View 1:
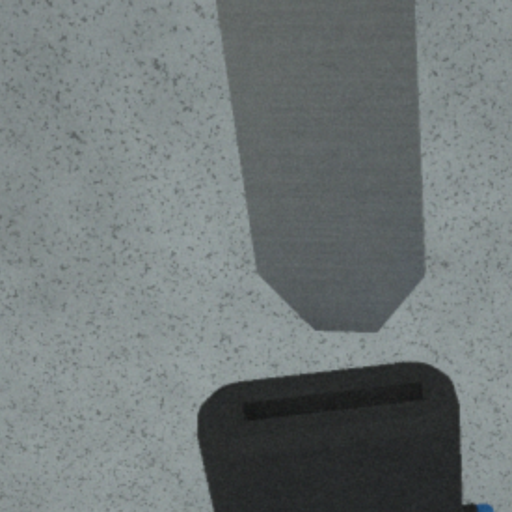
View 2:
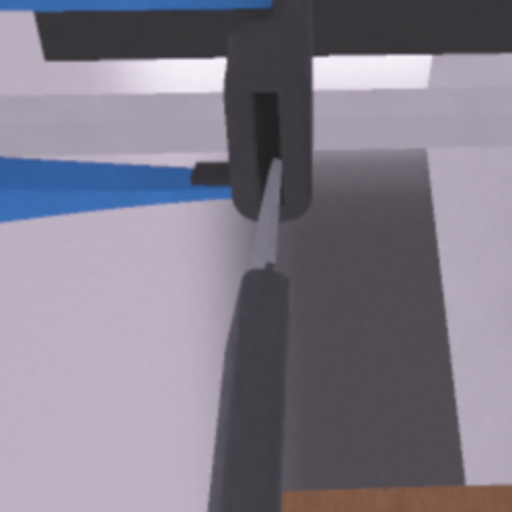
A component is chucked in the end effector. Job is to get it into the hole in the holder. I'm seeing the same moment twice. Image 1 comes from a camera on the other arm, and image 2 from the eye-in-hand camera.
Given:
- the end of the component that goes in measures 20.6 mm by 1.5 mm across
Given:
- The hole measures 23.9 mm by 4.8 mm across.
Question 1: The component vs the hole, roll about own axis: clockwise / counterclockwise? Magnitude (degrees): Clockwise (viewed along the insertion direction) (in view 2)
16 degrees clockwise

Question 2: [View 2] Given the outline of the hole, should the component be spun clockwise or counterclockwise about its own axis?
Counterclockwise

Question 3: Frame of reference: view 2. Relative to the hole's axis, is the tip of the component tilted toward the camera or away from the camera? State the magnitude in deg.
1 degree toward

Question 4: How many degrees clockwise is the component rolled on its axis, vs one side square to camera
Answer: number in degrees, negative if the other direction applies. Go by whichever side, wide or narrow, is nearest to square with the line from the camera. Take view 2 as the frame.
8

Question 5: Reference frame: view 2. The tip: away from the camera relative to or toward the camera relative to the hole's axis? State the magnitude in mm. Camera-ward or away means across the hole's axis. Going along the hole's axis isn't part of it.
2.6 mm away
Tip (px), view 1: [346, 330]
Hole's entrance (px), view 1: [333, 397]
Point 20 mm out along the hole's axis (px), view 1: [316, 255]
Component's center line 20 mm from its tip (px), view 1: [331, 175]
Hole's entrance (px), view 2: [268, 152]
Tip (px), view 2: [267, 187]
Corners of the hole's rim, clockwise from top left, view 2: [253, 94], [277, 93], [283, 207], [260, 207]
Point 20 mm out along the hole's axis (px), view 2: [265, 201]
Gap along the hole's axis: 9.6 mm
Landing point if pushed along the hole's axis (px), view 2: [269, 164]
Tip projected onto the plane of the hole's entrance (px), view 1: [353, 395]
